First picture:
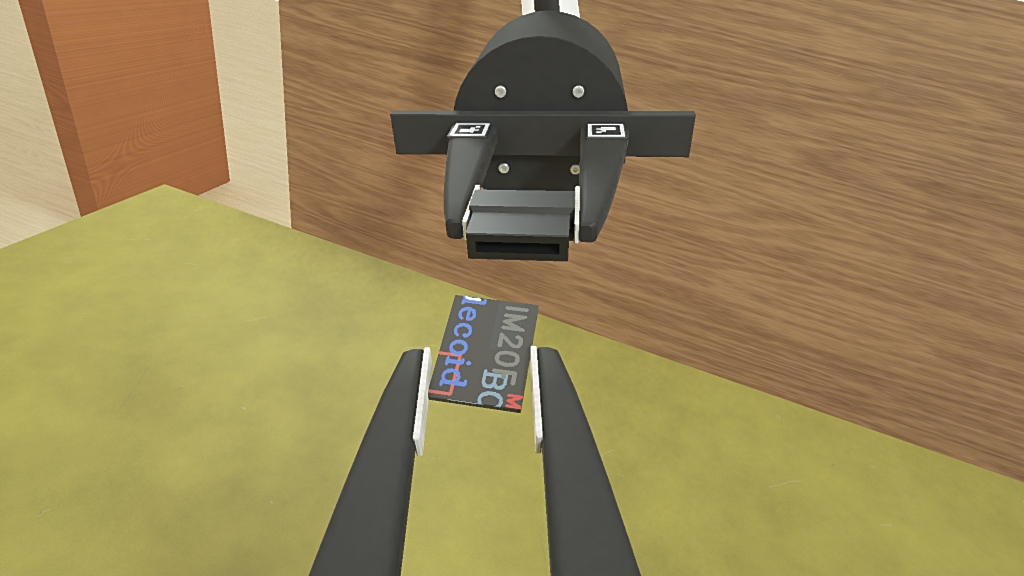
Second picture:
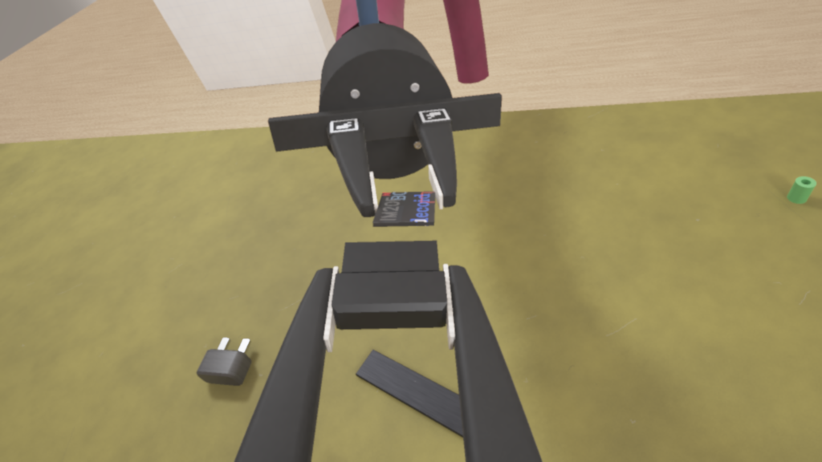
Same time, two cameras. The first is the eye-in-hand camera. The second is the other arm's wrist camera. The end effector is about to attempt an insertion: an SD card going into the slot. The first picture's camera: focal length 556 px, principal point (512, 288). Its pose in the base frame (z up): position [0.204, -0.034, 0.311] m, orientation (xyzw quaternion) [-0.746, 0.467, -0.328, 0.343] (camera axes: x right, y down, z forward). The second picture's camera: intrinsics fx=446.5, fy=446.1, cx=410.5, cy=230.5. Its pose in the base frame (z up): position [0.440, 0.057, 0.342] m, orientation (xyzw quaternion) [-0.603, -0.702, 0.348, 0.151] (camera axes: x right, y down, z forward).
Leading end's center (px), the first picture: (496, 301)
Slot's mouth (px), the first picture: (517, 247)
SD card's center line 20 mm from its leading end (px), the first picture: (482, 363)
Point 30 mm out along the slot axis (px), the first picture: (505, 307)
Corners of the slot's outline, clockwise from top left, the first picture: (475, 241), (559, 243), (559, 254), (475, 252)
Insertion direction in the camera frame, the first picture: [0.11, -0.58, 0.81]
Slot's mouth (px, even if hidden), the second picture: (391, 249)
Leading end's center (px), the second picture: (403, 224)
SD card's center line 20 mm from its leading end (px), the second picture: (407, 204)
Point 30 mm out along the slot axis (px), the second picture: (392, 194)
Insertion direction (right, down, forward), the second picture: [0.02, 0.69, -0.72]
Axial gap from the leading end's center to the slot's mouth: 19.5 mm
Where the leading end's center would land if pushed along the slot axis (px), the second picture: (403, 261)
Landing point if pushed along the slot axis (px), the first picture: (504, 264)

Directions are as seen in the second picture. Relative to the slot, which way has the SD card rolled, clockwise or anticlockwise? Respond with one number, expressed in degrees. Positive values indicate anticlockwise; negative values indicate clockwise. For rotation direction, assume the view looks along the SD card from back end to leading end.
-3

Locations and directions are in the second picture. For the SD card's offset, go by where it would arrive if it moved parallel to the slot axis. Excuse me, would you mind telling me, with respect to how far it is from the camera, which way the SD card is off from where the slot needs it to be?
Too far from the camera

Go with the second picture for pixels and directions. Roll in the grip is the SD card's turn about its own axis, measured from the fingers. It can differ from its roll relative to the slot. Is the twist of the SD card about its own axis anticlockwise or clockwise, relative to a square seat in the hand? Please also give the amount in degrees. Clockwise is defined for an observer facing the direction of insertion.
Anticlockwise, 2°

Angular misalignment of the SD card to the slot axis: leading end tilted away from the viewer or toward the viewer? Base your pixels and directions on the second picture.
Toward

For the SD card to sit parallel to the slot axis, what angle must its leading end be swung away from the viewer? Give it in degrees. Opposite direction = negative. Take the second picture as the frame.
18

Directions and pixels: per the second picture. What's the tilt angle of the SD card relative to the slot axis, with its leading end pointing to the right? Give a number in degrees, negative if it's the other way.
-5
